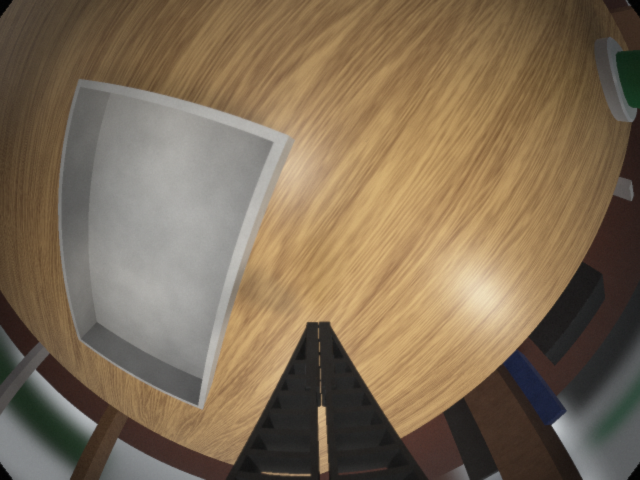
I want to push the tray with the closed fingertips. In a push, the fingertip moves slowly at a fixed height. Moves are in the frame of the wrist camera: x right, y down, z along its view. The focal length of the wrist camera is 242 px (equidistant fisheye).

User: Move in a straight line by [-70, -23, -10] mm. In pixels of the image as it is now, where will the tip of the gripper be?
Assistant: [186, 291]

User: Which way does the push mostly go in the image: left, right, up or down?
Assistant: left

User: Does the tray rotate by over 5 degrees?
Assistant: No.
